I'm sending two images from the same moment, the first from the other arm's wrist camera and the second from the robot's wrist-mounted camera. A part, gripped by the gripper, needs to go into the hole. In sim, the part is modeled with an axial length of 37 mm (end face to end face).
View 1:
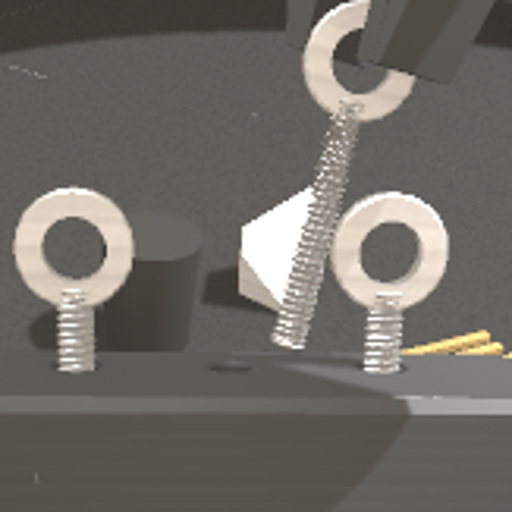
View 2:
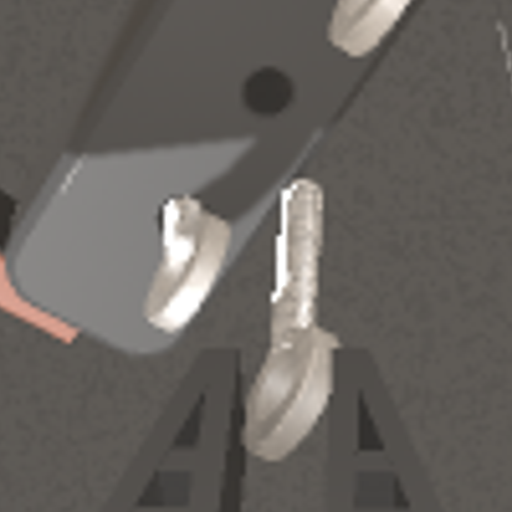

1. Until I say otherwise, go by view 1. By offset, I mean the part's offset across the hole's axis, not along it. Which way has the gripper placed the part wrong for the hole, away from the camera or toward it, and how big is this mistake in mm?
Away from the camera, 9.6 mm.

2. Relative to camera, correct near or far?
Near

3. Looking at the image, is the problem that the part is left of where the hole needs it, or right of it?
It's right of it.

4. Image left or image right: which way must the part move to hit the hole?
Image left

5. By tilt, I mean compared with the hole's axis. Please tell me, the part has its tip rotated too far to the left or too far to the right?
Too far to the left.
